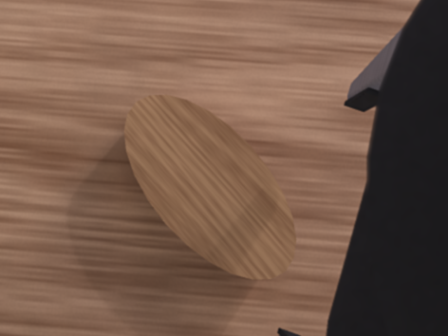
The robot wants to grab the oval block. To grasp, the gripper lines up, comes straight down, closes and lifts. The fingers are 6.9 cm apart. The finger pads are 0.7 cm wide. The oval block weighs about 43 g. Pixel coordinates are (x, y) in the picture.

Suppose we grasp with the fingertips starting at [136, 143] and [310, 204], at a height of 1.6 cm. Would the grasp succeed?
No.
